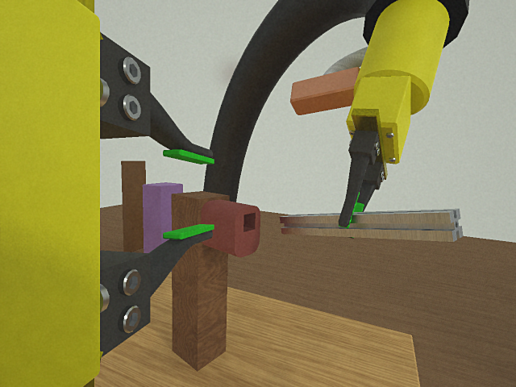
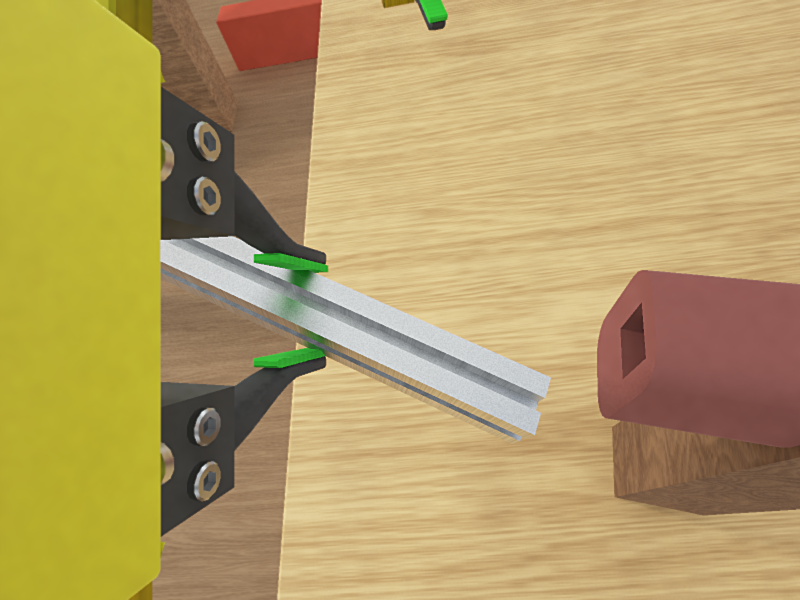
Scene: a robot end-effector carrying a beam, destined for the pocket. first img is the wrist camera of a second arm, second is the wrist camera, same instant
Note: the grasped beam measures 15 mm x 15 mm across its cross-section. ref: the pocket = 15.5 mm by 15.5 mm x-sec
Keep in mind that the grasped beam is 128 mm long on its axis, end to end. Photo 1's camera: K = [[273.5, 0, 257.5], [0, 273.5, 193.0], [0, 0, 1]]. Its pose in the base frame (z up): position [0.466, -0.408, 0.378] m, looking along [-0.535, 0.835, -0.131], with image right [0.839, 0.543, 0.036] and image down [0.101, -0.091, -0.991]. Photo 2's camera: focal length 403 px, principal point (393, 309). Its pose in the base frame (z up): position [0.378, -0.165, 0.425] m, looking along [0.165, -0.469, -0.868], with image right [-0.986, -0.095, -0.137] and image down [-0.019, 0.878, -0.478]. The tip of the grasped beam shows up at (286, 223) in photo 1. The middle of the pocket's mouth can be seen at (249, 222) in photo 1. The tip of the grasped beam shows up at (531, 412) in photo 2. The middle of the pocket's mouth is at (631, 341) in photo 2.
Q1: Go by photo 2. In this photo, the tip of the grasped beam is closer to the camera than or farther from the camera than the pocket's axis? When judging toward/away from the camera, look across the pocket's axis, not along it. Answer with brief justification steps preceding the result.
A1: Photo 2: tip at (531, 412), pocket at (631, 341)
Photo 1: tip at (286, 223), pocket at (249, 222)
Let g be the gap along the axis, d the offset away from photo 2's camera, and s the offset downward in photo 2
s ≈ 21.6 mm
In photo 2 it looks 19.9 mm out along the axis: 0.95 g + 0.31 d - 0.03 s = 19.9
In photo 1 it looks -6.0 mm across the axis (down is positive): 1.0 d + 0.07 s = -6.0
Solving: g = 24.1 mm, d = -7.5 mm
Answer: closer

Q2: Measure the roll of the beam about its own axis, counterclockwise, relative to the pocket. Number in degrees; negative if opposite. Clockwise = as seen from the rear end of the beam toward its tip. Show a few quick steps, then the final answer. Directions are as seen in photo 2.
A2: Across its tip, its midline runs from (522, 439) to (538, 385)
Matched to the pocket, that would run from (522, 440) to (539, 385)
So it's rolled about 1° counterclockwise
Answer: 1

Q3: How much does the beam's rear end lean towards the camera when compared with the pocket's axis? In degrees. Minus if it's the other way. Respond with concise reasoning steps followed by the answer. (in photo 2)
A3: If it were straight, the beam would be seen about 82° from end-on
It's seen about 74° from end-on
Its rear end leans 82 - 74 = 8° closer to the camera, so its tip points farther from the camera
Answer: 8

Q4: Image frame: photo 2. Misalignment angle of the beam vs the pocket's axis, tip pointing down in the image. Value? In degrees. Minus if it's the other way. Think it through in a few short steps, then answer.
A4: Tip at (531, 412)
50 mm back along its center line: (354, 331)
If it were straight, that would be at (345, 380)
The difference has a component of 50.9 px up in the image
At about 3.67 px/mm, that's 50.9 / 3.67 = 13.9 mm
Its rear end leans asin(13.9 / 50) = 16° that way, so its tip points down in the image
Answer: 16

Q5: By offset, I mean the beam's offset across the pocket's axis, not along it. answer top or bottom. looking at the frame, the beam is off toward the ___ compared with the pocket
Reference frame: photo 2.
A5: bottom

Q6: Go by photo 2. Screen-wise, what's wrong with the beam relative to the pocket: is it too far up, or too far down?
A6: It's too far down on the screen.

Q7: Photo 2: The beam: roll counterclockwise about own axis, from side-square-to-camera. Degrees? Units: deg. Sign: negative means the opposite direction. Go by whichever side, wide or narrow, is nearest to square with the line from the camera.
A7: 20

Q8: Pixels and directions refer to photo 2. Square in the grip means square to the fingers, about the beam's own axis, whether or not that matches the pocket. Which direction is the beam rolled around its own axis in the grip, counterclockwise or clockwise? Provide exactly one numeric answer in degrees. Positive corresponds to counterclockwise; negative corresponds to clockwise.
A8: 29
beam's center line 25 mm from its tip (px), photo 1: (307, 224)
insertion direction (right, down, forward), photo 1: [-0.77, -0.11, 0.63]
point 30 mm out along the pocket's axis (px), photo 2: (514, 327)
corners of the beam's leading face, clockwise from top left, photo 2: (527, 393), (550, 377), (534, 435), (512, 444)
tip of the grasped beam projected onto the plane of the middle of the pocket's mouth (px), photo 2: (635, 429)
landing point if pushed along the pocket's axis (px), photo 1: (265, 219)
